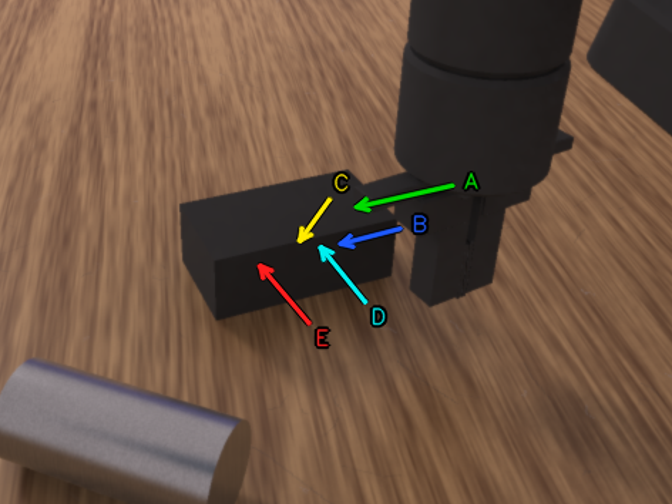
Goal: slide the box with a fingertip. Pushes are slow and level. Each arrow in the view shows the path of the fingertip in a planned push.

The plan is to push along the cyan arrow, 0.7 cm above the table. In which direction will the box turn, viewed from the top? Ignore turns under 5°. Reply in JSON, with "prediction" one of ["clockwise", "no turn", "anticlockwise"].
{"prediction": "anticlockwise"}
